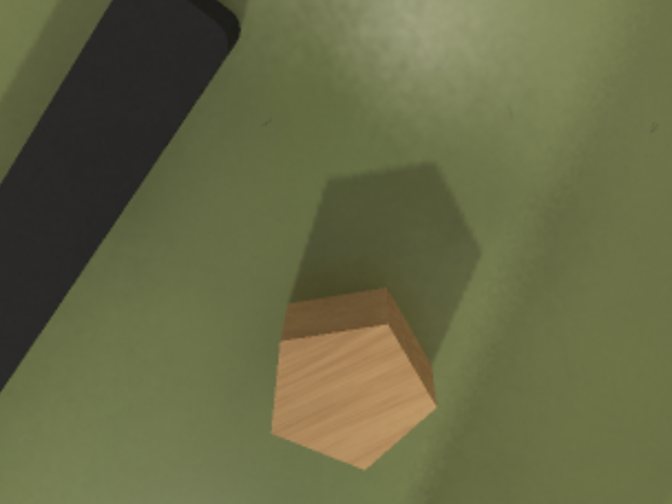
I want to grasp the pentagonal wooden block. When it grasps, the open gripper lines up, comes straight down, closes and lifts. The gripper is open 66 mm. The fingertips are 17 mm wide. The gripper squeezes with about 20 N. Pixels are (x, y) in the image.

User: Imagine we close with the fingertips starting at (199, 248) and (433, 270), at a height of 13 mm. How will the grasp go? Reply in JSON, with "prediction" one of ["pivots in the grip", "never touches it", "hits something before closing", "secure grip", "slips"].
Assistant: {"prediction": "never touches it"}
